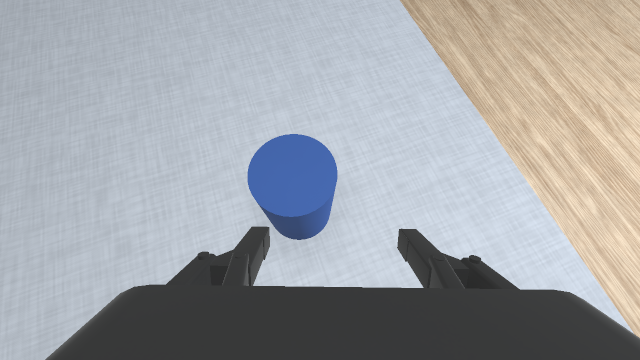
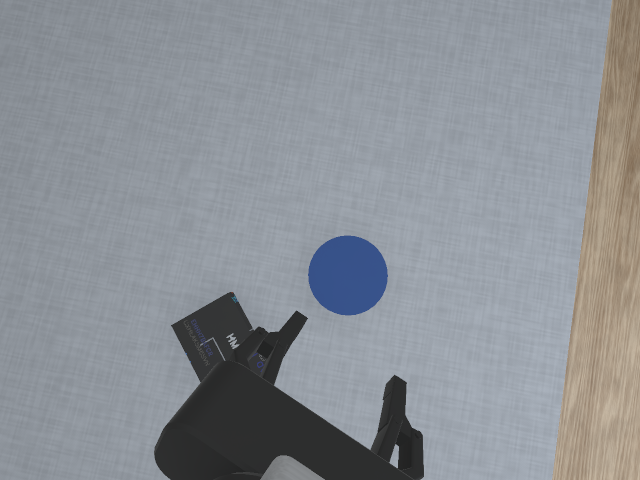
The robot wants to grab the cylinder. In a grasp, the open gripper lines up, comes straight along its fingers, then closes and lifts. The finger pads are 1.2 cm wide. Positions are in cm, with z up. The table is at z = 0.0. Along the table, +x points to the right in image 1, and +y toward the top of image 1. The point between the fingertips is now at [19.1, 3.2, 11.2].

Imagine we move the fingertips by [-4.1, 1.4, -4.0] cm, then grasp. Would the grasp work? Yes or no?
No
